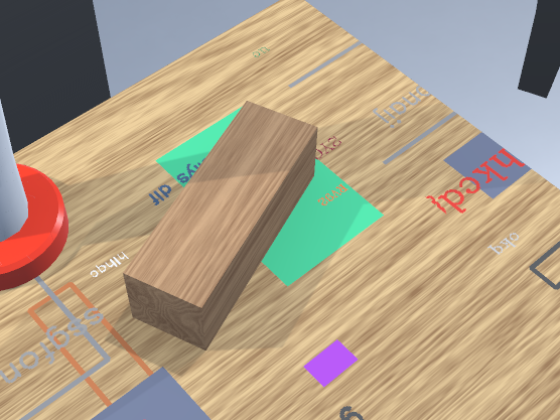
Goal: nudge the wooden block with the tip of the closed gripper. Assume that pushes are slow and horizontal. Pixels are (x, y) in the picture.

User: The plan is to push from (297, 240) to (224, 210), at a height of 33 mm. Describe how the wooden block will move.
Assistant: It slides along with almost no turn.

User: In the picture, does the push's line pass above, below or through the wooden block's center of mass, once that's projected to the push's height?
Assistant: Through it

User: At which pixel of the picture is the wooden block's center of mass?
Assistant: (227, 219)

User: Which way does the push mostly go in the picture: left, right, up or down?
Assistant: left
